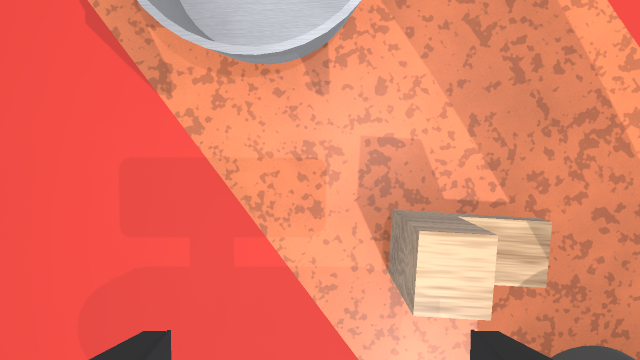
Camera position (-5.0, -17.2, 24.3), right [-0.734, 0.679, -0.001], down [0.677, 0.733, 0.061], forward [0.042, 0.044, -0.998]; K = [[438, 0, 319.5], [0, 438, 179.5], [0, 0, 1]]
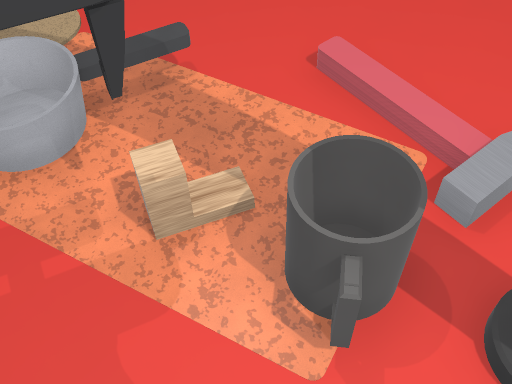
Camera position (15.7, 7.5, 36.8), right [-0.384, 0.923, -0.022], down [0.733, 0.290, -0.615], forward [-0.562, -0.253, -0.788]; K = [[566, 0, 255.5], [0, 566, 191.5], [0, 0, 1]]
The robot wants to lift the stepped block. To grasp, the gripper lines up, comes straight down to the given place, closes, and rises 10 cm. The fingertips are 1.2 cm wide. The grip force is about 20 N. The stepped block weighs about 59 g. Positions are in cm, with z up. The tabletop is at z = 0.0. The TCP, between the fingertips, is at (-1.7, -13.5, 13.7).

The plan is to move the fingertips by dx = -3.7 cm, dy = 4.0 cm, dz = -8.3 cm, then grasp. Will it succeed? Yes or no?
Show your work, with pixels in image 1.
Open fingertips: (360, 277) and (530, 277)
Their height above the table: 5.4 cm
Way in: clear.
The fingers overlap it by 1.2 cm from their tips.
Width at the pads: 3.2 cm
Once gripped, the pads press on it head-on.
Weight: about 59 g
Center of mass: (450, 254), 1.1 cm horizontally from the middle of where it's gripped
The pads can hold that.
Answer: Yes
